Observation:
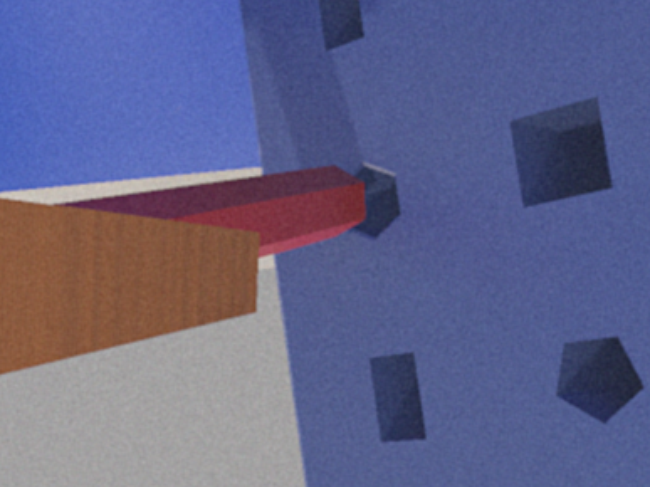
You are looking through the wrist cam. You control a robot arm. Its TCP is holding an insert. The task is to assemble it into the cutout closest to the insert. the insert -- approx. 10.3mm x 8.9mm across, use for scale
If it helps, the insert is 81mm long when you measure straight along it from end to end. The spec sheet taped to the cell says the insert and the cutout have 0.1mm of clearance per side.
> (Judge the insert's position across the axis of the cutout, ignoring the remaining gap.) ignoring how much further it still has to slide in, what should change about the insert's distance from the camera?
make it closer

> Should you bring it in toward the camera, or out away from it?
In toward the camera

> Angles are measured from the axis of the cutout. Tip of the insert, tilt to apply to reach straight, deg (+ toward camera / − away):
13°

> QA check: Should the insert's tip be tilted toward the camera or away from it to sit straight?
The tip should be tilted 13° toward the camera.

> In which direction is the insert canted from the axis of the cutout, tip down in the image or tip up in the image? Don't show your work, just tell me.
up

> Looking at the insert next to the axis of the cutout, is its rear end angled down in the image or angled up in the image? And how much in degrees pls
down, 6°

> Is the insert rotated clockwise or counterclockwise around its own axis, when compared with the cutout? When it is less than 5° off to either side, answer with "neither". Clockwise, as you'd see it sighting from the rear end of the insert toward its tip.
clockwise

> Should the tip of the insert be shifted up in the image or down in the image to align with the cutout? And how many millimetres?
up, 0.3 mm
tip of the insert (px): (335, 200)
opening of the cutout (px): (368, 201)
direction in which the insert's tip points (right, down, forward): [0.51, -0.15, 0.85]
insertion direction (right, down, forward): [0.68, -0.02, 0.73]
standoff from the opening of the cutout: 2.5 mm
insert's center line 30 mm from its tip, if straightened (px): (199, 190)
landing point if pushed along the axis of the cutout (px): (344, 201)
